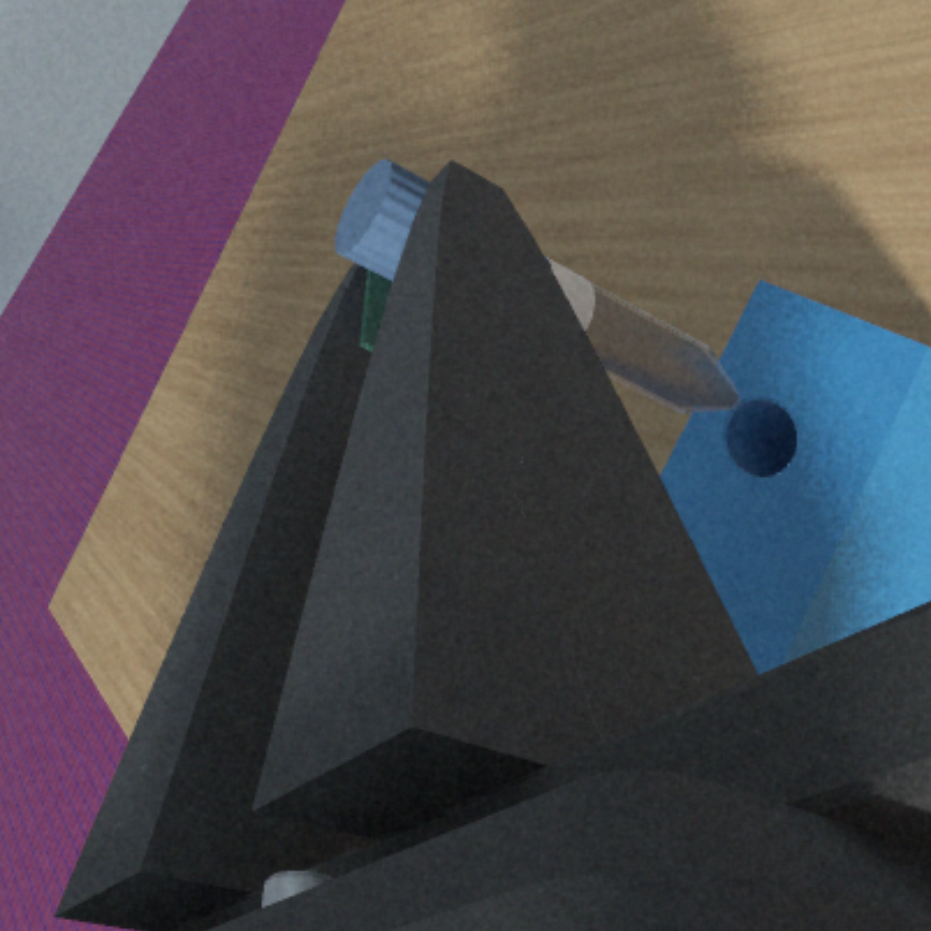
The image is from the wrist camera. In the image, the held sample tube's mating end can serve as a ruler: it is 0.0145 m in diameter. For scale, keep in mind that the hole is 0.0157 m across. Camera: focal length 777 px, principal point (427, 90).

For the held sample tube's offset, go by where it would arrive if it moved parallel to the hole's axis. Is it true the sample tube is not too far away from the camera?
No
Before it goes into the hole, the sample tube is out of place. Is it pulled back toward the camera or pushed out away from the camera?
Pushed out
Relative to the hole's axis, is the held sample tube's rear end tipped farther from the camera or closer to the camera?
farther
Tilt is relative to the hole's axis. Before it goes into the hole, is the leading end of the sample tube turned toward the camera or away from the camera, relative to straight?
toward
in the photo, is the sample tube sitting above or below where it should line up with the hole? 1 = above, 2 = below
1
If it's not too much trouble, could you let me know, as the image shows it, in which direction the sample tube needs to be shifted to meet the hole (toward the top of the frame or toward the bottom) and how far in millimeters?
Toward the bottom of the frame, 4 mm
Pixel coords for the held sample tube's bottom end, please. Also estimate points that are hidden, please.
(734, 400)
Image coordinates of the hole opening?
(758, 436)
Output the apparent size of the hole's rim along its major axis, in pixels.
77
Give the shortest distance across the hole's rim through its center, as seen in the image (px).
70
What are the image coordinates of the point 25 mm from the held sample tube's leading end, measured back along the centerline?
(645, 353)
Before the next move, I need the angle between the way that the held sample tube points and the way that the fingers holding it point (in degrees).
90
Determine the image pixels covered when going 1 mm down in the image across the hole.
4.8
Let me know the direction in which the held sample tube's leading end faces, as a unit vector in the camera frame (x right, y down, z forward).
[0.82, 0.49, 0.31]
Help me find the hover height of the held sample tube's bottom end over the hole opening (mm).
12
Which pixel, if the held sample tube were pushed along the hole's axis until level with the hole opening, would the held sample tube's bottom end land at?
(763, 418)
